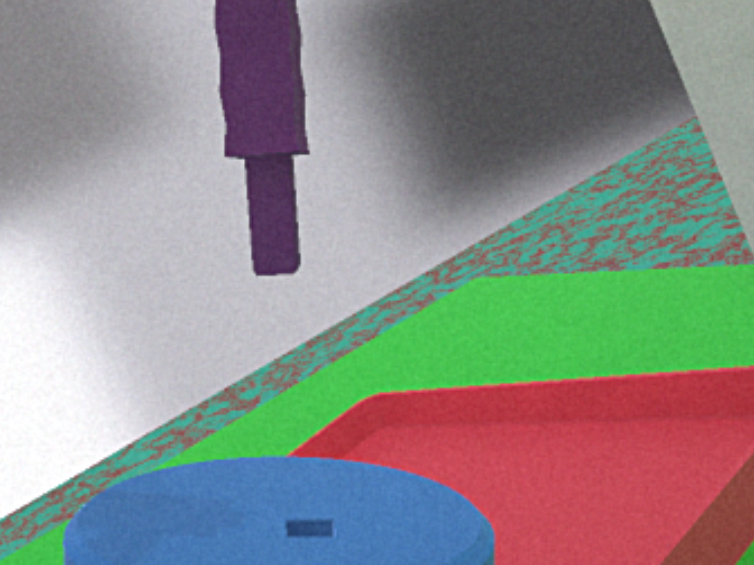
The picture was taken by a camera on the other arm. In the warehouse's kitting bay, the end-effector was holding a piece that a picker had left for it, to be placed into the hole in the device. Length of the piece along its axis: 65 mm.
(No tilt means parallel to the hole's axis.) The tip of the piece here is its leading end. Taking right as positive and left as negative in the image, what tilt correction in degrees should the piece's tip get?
-4°

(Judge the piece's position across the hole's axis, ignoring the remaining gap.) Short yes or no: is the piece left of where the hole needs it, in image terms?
Yes

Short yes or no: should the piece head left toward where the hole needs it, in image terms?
No
